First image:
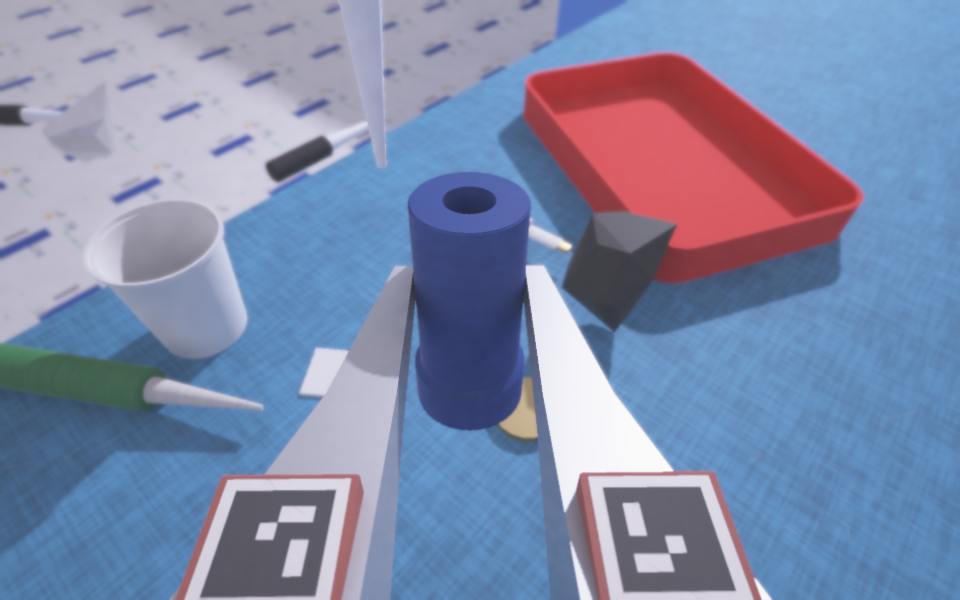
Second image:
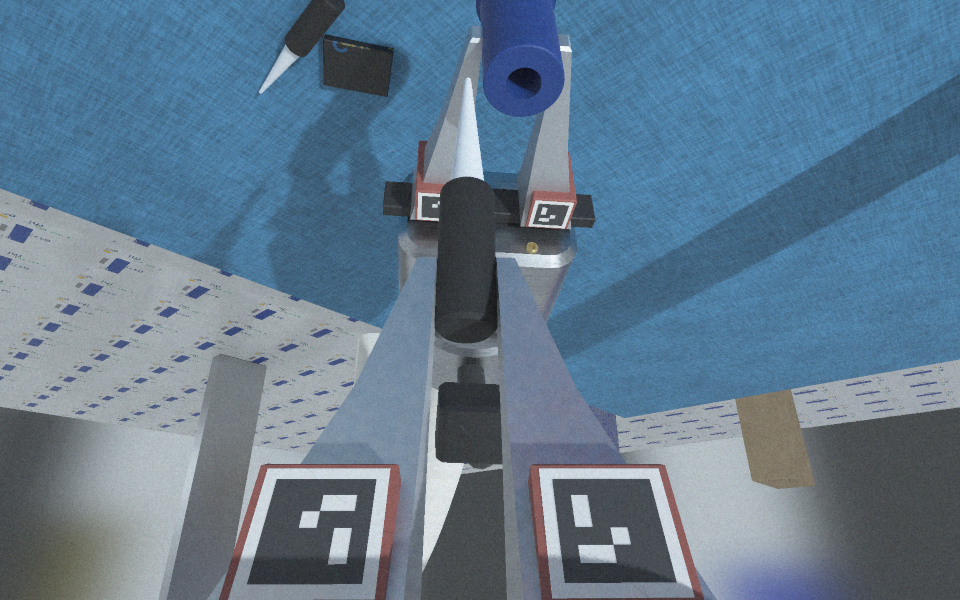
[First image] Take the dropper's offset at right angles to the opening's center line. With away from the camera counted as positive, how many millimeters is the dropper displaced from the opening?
5 mm
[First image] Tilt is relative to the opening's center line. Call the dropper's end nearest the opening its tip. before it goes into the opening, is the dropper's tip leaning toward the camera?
no
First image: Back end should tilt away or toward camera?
away
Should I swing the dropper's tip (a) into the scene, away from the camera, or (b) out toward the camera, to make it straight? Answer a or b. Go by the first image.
b
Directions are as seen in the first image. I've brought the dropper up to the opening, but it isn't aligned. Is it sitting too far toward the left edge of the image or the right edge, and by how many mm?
The left edge, 16 mm
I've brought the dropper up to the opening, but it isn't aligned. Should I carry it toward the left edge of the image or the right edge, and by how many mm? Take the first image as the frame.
The right edge, 16 mm
